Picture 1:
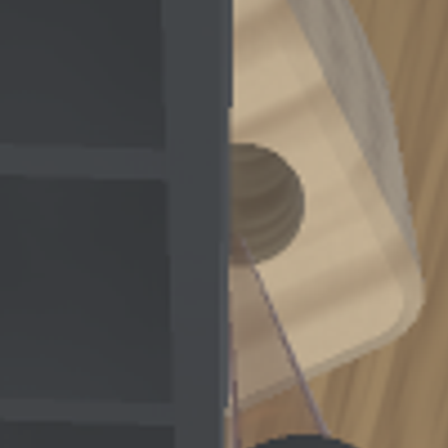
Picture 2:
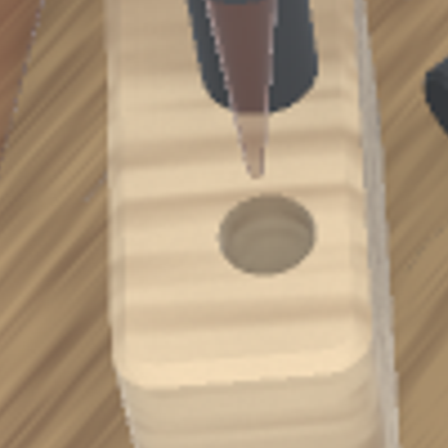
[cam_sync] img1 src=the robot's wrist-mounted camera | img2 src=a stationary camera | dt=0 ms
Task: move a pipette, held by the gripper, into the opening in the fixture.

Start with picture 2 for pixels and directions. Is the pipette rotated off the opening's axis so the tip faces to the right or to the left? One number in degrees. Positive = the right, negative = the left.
-3
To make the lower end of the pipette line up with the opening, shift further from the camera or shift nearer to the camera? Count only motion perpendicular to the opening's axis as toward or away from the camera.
Nearer
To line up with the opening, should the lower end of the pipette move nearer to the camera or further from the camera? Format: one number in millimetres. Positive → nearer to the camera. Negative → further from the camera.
+1.0
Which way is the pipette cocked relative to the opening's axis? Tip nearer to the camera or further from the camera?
Further
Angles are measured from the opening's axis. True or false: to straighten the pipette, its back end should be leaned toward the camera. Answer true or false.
false
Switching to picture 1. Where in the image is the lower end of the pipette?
[234, 244]
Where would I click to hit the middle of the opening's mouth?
[240, 205]
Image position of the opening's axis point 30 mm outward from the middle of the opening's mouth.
[244, 357]
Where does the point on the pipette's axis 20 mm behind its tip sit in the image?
[261, 360]
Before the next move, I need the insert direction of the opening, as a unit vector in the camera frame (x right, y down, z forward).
[-0.01, -0.55, 0.83]
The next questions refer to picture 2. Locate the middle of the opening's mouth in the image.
[267, 234]
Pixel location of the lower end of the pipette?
[255, 172]
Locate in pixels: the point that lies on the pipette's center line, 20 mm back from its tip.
[247, 73]
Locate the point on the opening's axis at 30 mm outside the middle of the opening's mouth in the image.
[237, 70]
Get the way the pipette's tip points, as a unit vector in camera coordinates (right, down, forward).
[-0.10, 0.48, 0.87]
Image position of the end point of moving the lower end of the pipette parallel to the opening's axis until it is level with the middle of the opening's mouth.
[265, 227]
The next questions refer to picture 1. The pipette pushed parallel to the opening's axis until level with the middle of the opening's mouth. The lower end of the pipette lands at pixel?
[233, 195]
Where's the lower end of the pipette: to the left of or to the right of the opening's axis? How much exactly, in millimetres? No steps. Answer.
0.6 mm left
